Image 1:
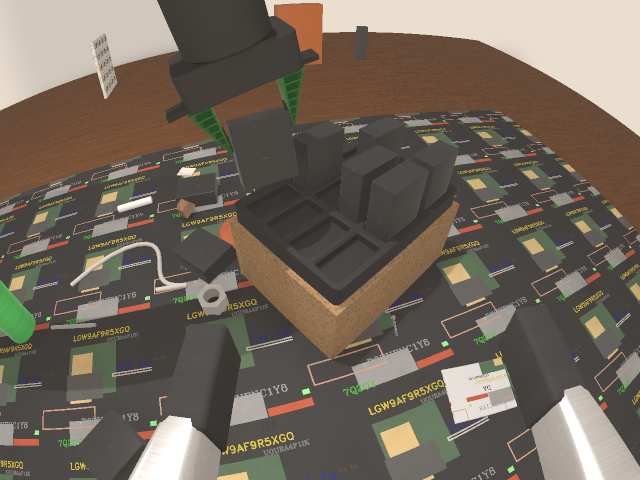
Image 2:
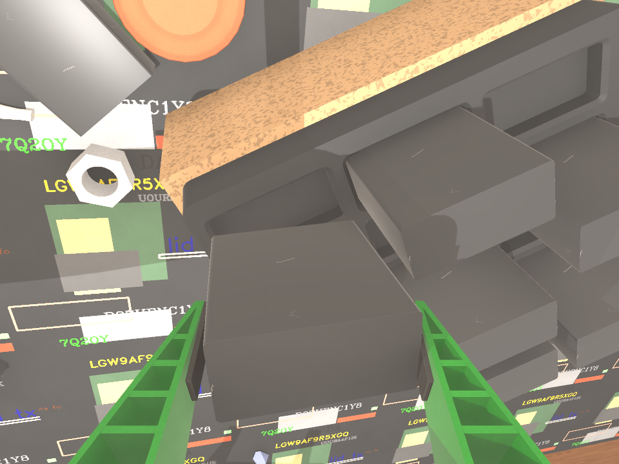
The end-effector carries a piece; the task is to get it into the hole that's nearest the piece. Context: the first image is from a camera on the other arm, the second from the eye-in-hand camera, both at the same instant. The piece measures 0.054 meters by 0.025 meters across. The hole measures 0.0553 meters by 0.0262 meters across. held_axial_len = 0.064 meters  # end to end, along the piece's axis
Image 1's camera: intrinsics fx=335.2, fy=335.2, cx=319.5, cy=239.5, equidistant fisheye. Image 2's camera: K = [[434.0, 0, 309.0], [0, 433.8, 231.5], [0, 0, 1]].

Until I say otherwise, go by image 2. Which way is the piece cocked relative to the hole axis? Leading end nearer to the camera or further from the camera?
further
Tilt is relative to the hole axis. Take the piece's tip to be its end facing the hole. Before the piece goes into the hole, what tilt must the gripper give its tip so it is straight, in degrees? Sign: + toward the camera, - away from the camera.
+11.1°
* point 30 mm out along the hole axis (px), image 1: (271, 175)
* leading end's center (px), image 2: (286, 257)
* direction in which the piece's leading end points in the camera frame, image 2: [-0.17, -0.38, 0.91]
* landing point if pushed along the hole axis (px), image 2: (274, 221)
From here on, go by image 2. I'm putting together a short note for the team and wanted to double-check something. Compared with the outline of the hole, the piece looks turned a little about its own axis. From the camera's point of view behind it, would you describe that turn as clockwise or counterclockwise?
Clockwise
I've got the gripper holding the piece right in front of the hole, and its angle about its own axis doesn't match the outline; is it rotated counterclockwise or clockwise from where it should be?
It's rotated 19.9° clockwise from where it should be.
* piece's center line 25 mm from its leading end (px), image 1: (264, 155)
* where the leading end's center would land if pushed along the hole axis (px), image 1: (271, 199)
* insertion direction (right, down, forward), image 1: [-0.01, 0.69, 0.72]
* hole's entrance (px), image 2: (279, 220)
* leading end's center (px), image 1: (269, 178)
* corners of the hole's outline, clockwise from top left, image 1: (244, 205), (285, 182), (301, 193), (259, 217)
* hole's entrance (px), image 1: (273, 199)
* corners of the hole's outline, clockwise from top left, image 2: (207, 224), (327, 169), (345, 216), (235, 267)
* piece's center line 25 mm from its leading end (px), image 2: (296, 289)
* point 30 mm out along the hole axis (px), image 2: (293, 260)
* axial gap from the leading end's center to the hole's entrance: 27.1 mm
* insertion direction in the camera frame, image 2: [-0.24, -0.53, 0.81]
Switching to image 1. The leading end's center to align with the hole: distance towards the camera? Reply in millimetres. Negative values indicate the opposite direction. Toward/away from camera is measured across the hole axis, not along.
-0.6
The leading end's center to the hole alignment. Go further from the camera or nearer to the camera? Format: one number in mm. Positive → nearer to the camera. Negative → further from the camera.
-0.6
